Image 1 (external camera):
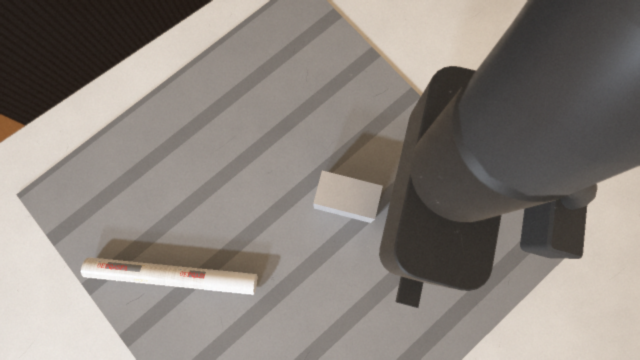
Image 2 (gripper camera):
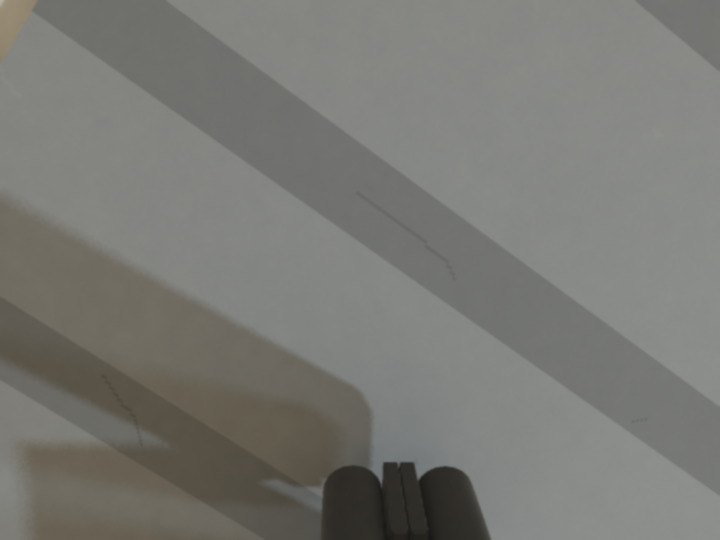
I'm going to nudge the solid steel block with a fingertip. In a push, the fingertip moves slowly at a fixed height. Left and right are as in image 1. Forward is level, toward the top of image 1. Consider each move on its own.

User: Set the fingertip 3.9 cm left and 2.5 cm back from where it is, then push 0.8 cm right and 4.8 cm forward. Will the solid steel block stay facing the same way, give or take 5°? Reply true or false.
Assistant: false

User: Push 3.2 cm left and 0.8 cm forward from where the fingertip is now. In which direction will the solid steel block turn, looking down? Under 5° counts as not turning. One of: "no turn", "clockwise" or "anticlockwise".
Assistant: no turn

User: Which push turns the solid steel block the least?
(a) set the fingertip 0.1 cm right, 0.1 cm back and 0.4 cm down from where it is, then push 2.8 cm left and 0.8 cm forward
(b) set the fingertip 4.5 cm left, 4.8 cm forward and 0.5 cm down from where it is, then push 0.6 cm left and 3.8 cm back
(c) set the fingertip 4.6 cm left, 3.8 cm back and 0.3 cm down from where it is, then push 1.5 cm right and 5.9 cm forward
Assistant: (a)

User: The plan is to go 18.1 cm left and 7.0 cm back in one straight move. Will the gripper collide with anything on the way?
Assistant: Yes

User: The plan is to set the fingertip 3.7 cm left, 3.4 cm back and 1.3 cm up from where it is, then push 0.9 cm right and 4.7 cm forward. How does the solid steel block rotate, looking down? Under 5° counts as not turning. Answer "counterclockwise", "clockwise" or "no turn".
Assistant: counterclockwise

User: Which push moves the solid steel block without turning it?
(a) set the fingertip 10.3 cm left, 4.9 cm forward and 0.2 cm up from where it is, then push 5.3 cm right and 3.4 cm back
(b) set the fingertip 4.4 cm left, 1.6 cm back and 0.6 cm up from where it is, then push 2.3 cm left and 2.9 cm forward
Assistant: (a)

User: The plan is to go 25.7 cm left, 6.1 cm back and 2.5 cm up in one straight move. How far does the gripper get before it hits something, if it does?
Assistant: About 1.3 cm

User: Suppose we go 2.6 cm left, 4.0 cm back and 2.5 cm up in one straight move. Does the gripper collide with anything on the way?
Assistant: No.
